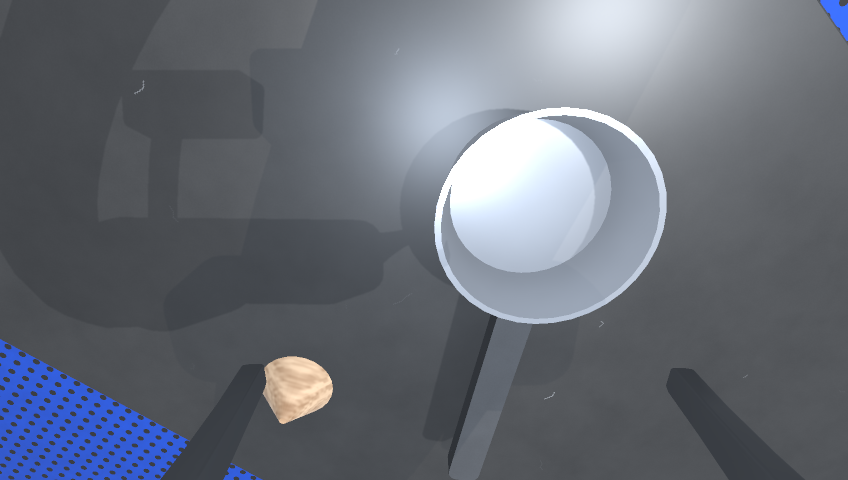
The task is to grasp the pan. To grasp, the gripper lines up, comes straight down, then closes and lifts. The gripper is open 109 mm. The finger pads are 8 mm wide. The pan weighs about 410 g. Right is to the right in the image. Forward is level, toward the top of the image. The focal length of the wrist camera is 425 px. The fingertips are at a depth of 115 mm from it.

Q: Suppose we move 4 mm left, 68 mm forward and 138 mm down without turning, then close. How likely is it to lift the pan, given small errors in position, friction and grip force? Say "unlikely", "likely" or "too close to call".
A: unlikely

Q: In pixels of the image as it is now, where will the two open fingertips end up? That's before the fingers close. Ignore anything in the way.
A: [331, 81] and [546, 83]

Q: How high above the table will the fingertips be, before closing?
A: 28 mm

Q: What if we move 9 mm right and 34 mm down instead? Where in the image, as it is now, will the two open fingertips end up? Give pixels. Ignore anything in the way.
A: [326, 306] and [643, 310]

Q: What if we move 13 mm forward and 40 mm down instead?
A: [299, 264] and [616, 267]

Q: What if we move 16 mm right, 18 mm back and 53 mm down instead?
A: [356, 320] and [627, 322]
